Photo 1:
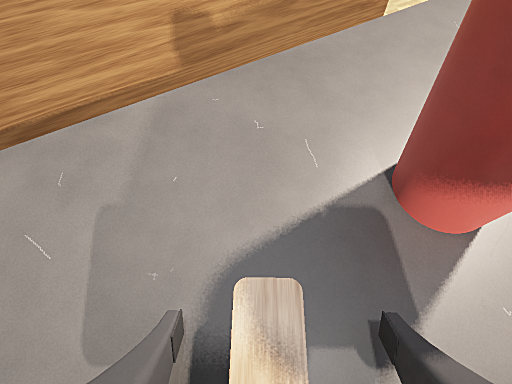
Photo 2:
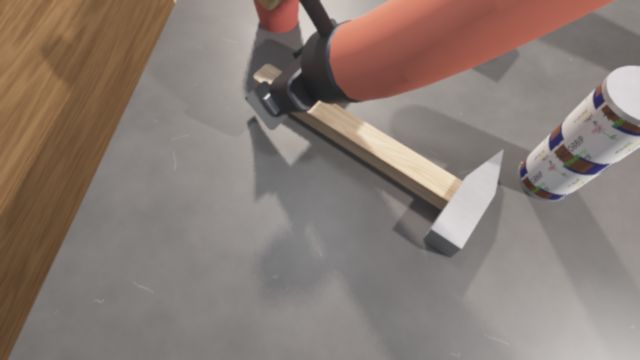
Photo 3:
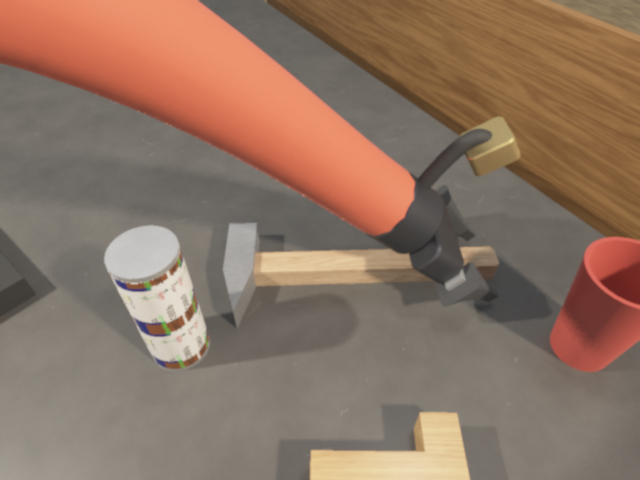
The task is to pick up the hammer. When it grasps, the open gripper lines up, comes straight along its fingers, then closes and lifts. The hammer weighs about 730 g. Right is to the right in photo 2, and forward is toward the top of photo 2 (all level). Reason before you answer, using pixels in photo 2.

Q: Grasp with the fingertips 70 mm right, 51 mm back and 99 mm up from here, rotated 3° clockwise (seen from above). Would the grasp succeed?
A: Open fingertips: (307, 68) and (365, 19)
Their height above the table: 113 mm
Way in: clear.
Between the pads: nothing. They close 112 mm to the side of it.
Answer: No.
